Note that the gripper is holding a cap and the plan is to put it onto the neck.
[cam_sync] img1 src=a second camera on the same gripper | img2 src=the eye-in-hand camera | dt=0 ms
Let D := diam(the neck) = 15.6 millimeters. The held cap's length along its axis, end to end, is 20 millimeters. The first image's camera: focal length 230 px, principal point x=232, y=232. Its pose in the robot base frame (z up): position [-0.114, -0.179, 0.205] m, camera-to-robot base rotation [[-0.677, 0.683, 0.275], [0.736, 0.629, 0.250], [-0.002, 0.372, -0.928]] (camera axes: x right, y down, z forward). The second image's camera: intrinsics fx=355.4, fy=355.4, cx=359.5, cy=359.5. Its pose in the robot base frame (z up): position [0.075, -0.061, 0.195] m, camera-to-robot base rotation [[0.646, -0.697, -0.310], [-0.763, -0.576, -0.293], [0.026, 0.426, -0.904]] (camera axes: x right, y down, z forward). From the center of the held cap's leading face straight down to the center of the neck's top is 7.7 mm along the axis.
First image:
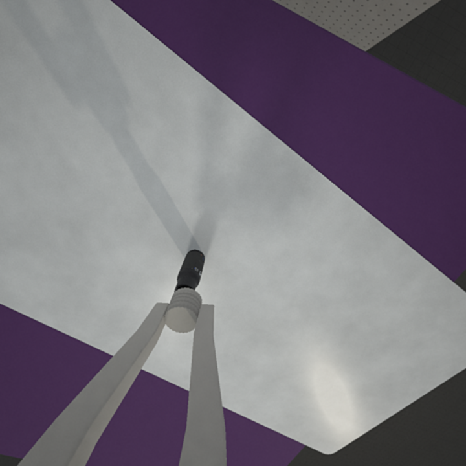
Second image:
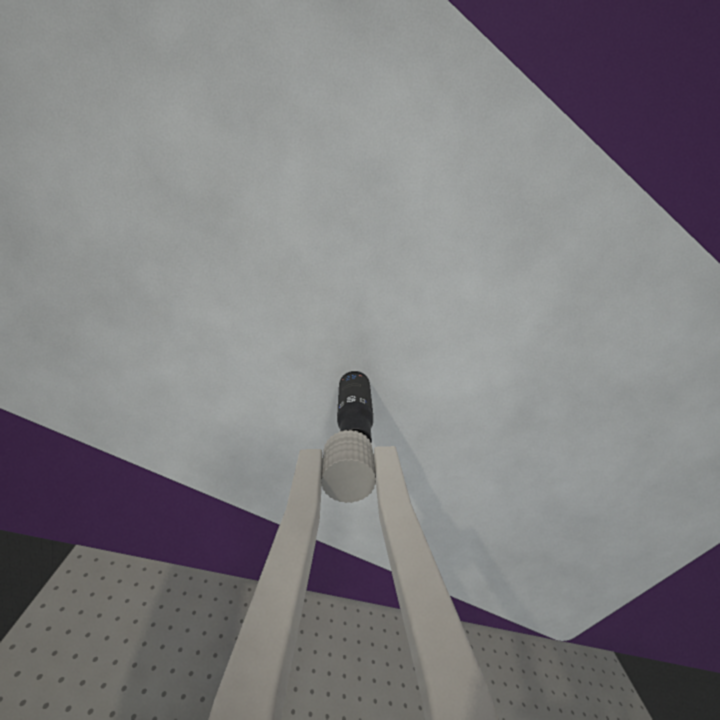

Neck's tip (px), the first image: x=184, y=292
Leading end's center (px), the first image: x=187, y=300
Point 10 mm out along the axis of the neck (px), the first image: x=181, y=301
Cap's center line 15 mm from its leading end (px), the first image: x=182, y=314
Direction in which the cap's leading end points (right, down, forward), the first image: [0.02, -0.40, 0.92]
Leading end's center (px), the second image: x=348, y=450
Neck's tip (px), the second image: x=355, y=441
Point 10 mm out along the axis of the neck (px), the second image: x=356, y=455
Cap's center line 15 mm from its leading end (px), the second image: x=348, y=473
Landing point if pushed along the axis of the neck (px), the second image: x=348, y=440
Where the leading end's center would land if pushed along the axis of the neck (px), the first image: x=188, y=293

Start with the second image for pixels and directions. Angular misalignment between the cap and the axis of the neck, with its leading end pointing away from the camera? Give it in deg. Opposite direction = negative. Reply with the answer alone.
2

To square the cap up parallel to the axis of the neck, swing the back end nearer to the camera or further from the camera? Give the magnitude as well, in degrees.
2° further

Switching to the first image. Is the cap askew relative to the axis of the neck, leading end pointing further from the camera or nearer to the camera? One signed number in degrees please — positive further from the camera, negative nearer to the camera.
-2
